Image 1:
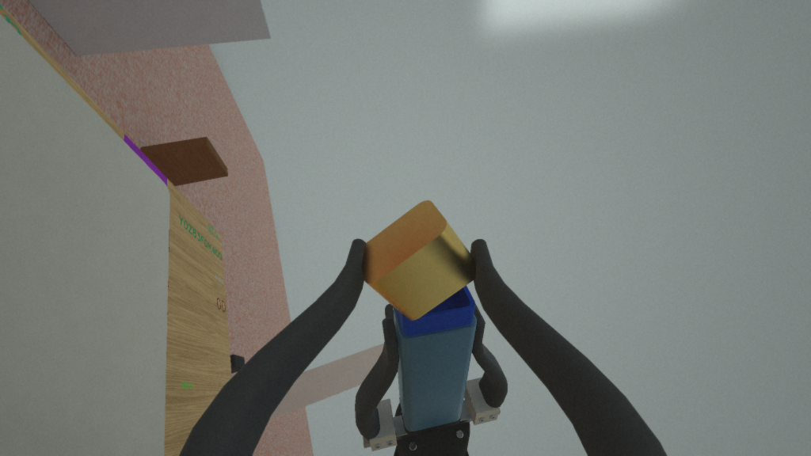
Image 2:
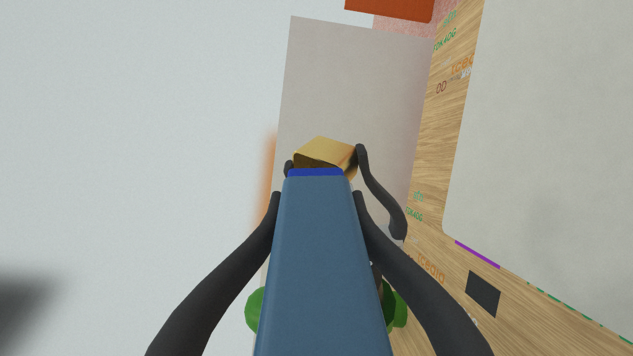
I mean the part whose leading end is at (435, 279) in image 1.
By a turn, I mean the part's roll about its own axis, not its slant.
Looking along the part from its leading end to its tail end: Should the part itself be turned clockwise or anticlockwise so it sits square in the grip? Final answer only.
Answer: anticlockwise
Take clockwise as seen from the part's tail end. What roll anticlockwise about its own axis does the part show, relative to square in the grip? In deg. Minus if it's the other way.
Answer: 20
